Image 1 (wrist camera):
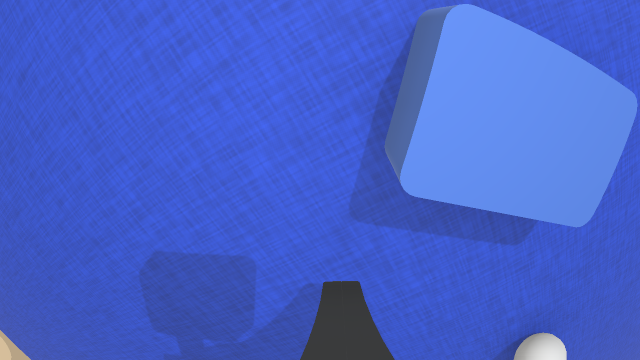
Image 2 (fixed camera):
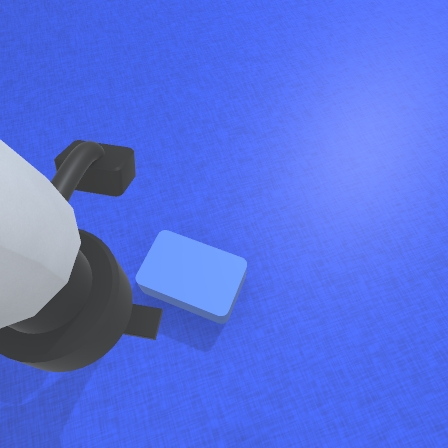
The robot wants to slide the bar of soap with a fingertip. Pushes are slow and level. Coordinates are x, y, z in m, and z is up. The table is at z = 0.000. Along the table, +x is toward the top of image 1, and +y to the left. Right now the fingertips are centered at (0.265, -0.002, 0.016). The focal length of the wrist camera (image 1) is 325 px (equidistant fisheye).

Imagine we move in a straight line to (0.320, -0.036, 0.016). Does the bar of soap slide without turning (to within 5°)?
No.

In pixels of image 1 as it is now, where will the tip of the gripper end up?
(453, 152)

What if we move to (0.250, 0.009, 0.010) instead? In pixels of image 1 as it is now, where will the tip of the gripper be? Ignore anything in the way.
(312, 301)

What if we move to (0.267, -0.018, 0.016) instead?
(382, 280)

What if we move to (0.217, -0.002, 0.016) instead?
(336, 354)

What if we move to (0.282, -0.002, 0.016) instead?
(342, 252)

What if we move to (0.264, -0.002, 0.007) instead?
(340, 272)
